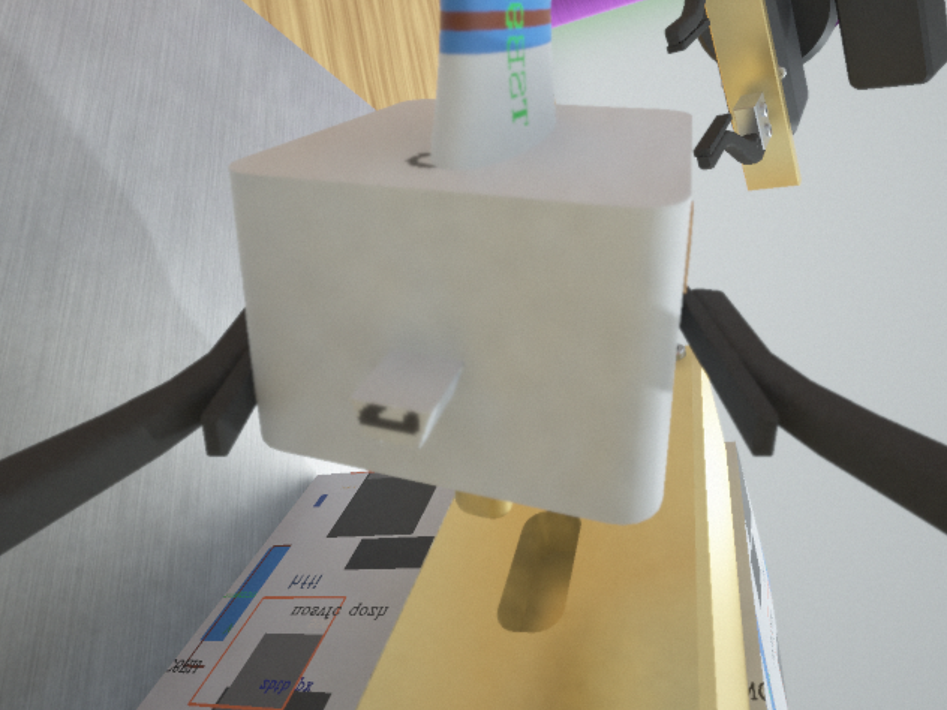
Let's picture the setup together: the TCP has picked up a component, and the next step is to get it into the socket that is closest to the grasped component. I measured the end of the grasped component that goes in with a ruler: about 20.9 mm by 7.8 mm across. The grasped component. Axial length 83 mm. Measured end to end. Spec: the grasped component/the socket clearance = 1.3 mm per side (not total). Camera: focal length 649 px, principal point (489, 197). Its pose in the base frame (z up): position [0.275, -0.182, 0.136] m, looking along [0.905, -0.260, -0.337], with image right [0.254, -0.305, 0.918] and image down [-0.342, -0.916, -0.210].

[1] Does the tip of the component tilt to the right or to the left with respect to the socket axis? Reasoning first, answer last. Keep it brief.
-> Tip at (499, 466)
50 mm back along its center line: (501, 125)
If it were straight, that would be at (389, 137)
The difference has a component of 105.5 px to the right
At about 7.91 px/mm, that's 105.5 / 7.91 = 13.3 mm
Its back end leans asin(13.3 / 50) = 15° that way, so its tip points to the left
Answer: left

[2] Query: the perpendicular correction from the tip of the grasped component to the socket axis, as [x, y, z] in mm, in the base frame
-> [3.1, -0.2, 0.0]

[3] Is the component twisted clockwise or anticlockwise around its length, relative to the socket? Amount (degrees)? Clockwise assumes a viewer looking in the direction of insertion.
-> 1° clockwise

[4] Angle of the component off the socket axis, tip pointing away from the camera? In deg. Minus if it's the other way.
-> 8

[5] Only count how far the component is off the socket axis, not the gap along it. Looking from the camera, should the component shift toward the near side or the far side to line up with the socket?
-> Far side

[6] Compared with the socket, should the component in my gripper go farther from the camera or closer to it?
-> It should go farther from the camera.

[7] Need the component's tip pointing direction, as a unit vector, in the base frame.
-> [-0.06, -0.95, -0.30]

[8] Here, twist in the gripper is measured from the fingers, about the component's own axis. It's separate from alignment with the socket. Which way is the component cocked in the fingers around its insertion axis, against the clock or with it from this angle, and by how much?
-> With the clock, 17°

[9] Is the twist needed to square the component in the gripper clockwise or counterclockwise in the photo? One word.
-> counterclockwise

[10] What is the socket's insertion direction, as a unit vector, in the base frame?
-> [-0.07, -1.00, 0.00]

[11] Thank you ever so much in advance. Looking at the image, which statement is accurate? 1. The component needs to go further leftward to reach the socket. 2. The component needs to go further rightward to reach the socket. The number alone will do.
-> 2

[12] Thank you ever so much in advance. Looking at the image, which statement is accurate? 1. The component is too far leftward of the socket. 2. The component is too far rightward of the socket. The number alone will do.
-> 1

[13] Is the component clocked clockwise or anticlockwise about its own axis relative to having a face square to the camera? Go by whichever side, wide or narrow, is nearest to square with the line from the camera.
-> clockwise

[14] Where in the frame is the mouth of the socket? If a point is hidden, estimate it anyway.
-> (541, 564)

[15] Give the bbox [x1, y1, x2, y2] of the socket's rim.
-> [498, 510, 580, 632]

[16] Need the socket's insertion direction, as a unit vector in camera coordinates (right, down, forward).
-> [0.29, 0.94, 0.20]

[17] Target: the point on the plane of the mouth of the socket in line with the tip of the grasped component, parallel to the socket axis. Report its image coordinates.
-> (537, 581)

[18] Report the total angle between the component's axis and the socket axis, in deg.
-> 17
